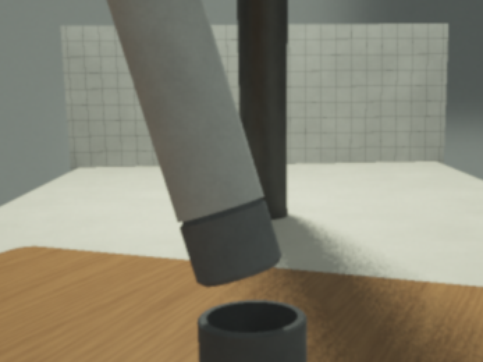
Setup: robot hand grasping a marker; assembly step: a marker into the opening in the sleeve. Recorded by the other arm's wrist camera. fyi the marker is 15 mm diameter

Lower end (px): x=241, y=274
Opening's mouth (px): x=252, y=316
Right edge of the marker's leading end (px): x=278, y=262
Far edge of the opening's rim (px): x=251, y=301
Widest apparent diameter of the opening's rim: 91 px
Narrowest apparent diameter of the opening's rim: 31 px
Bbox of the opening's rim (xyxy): [206, 301, 297, 332]
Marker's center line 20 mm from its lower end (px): x=205, y=160
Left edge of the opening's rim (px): x=206, y=317
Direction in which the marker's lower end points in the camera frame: [0.29, 0.95, 0.07]
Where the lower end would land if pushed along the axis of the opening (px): x=242, y=320
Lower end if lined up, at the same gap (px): x=251, y=271
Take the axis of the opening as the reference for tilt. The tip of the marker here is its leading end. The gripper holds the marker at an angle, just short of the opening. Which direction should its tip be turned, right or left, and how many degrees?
Left, 16 degrees
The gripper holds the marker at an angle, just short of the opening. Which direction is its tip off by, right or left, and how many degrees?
Right, 16 degrees
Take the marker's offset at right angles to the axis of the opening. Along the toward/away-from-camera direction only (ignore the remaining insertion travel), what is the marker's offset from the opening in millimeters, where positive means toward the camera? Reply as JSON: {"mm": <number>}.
{"mm": 1.7}
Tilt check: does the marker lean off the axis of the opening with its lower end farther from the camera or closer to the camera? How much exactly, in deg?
7 degrees closer
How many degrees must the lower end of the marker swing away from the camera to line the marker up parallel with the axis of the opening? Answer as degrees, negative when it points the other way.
7
